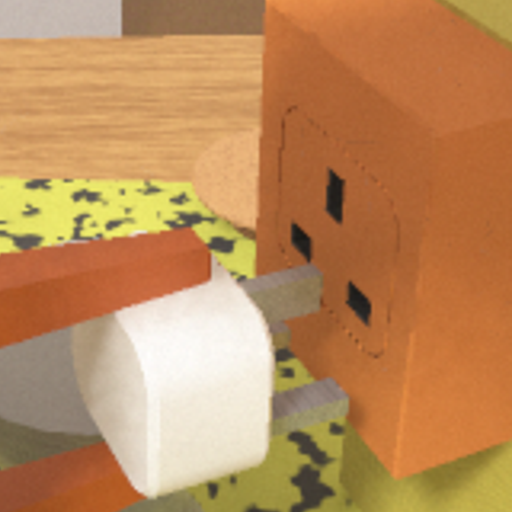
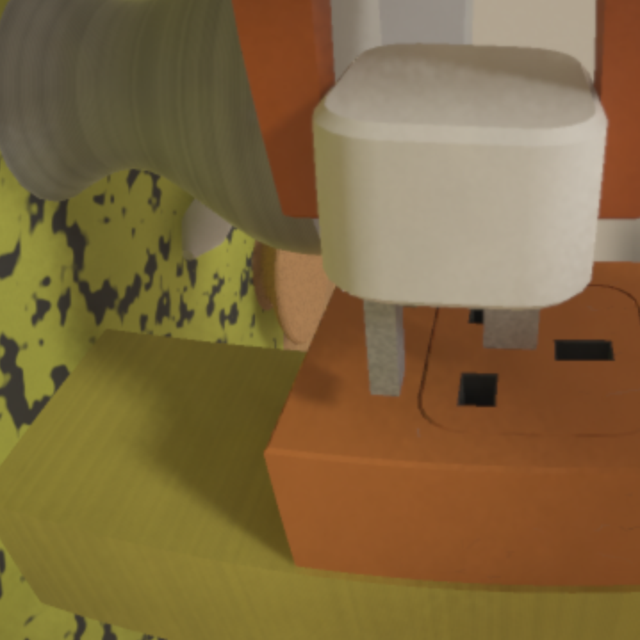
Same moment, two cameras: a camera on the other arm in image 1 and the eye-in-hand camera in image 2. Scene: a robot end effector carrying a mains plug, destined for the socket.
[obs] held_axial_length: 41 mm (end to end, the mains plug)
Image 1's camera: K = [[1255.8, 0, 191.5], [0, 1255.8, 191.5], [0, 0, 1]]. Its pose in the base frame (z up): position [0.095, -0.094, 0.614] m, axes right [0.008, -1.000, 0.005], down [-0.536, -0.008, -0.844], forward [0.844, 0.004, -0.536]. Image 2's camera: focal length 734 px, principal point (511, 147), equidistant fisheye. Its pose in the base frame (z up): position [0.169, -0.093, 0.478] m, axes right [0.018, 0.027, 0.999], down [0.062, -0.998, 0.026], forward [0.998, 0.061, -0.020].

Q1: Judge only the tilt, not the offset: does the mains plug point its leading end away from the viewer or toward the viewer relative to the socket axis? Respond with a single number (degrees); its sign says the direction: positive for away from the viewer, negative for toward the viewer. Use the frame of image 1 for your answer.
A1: 1

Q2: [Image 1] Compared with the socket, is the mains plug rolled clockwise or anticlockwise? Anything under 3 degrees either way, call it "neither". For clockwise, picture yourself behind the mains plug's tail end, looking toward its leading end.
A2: neither

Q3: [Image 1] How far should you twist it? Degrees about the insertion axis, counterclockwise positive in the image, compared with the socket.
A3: -2
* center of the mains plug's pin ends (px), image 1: (315, 319)
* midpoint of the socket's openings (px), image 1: (332, 230)
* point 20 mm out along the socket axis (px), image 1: (236, 255)
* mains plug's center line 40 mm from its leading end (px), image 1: (114, 373)
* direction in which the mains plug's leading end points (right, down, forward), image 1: [0.91, -0.20, 0.37]
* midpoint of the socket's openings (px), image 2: (539, 349)
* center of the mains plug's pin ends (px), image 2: (460, 341)
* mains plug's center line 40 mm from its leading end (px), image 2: (464, 87)
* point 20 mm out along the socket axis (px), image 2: (543, 246)
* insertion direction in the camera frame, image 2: [-0.02, 0.93, 0.36]
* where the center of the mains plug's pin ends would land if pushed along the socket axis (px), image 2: (461, 380)
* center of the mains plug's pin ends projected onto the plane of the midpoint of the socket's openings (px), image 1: (352, 309)

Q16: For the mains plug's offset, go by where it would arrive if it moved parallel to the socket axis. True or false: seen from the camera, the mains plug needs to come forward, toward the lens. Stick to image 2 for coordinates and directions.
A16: False

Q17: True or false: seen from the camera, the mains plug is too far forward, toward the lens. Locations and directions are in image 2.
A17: True
